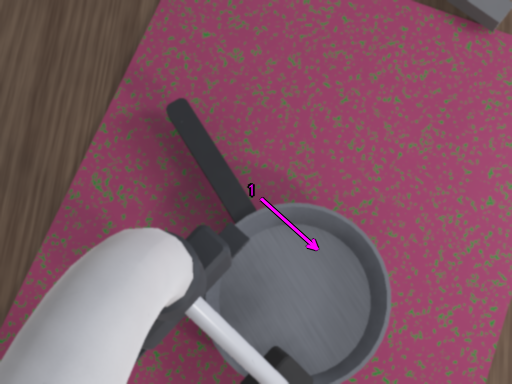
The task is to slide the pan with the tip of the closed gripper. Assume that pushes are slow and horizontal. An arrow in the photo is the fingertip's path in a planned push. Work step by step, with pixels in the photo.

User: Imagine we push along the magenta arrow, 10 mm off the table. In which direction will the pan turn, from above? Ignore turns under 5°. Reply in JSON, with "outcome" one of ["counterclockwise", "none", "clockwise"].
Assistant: Center of mass: (288, 287)
Path: (261, 199) to (316, 248)
Looking along the push, its line passes 43 mm left of the center of mass.
Pushing on the left turns it clockwise.
Answer: {"outcome": "clockwise"}
